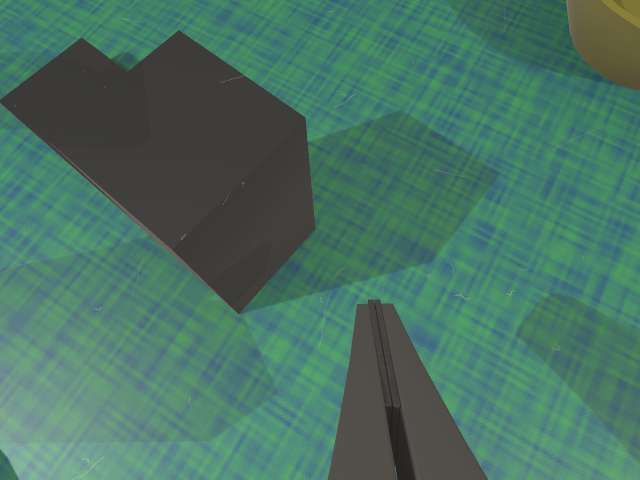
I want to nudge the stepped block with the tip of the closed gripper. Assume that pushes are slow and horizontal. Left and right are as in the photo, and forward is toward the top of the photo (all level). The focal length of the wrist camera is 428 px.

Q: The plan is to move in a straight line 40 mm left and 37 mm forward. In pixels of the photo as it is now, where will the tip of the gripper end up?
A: (214, 185)

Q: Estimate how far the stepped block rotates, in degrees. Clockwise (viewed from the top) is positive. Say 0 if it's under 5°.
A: 0

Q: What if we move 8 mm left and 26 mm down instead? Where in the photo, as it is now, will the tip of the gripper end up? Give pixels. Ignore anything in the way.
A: (337, 342)

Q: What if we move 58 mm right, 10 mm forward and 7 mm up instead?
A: (637, 276)
